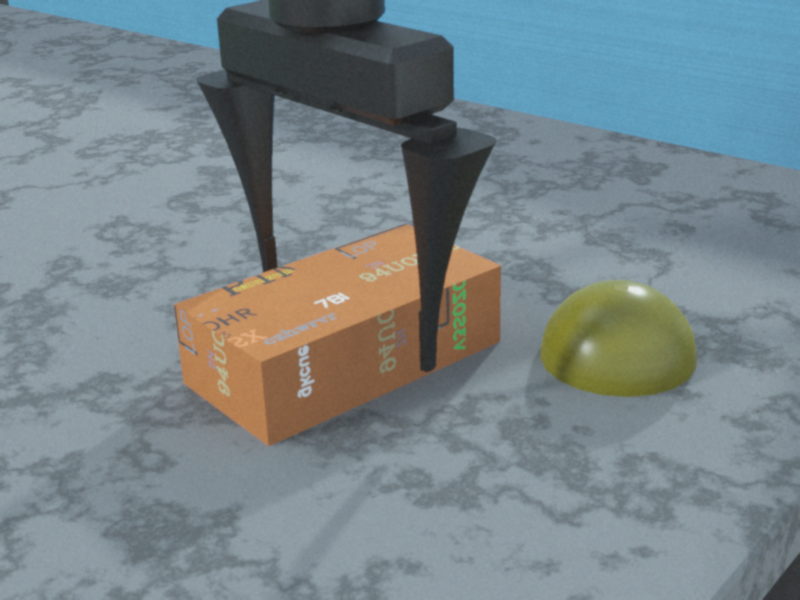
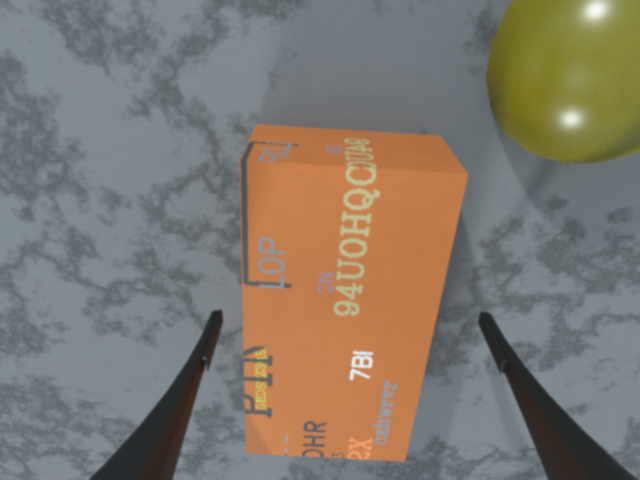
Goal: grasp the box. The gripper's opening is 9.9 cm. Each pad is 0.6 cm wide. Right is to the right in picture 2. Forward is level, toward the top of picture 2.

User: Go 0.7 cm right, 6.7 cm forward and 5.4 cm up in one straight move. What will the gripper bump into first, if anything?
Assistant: Nothing
